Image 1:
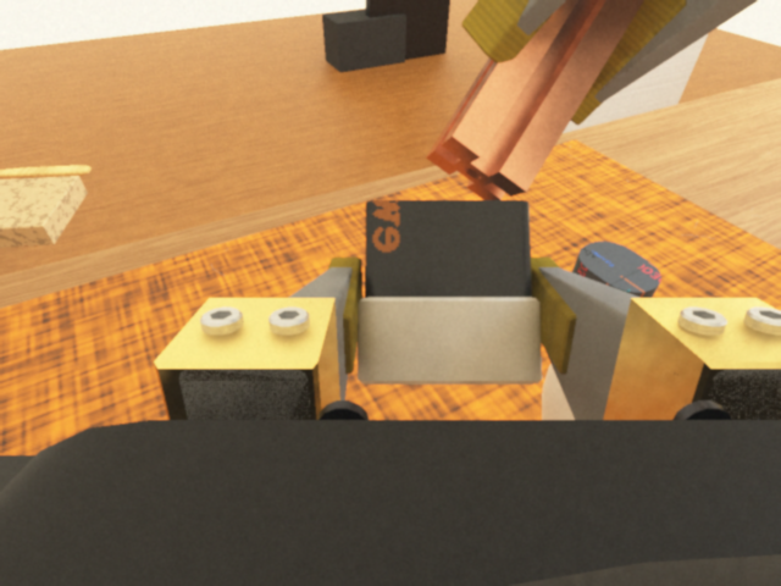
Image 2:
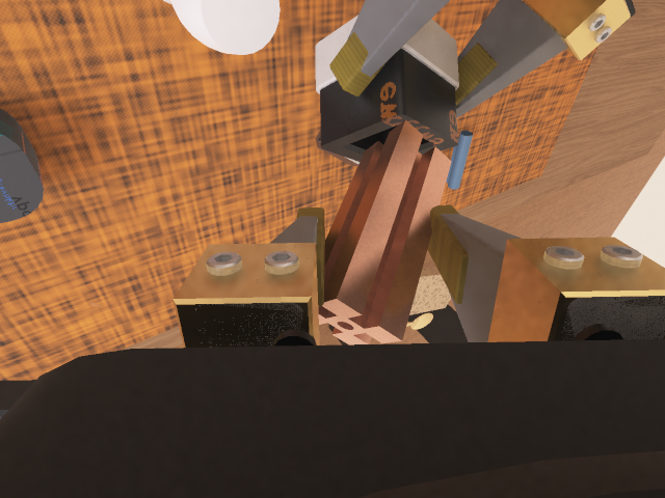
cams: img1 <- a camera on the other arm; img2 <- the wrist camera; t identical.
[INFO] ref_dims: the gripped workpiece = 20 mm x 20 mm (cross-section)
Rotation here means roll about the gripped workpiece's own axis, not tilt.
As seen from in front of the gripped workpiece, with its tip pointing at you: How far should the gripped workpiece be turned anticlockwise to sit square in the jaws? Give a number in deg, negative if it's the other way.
-35
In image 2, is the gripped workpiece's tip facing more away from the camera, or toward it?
Away
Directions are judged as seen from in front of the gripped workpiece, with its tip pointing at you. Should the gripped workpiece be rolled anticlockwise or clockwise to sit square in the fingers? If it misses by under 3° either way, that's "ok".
Clockwise
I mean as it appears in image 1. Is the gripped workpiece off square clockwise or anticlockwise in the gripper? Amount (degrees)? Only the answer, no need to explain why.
Anticlockwise, 35°
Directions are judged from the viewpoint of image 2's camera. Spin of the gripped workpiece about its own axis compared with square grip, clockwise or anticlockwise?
Clockwise
